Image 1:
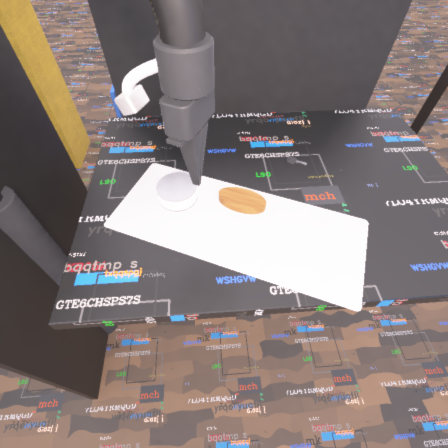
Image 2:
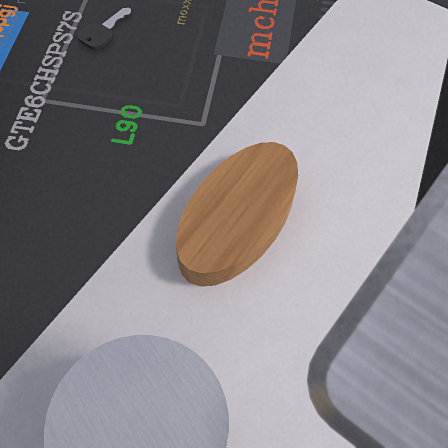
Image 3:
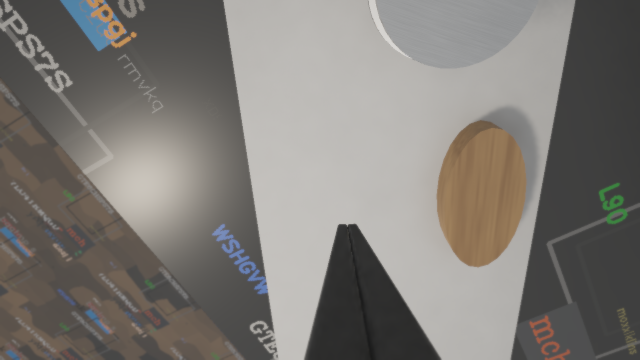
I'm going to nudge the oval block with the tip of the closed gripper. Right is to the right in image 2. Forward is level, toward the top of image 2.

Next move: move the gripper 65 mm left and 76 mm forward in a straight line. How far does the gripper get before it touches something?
All the way
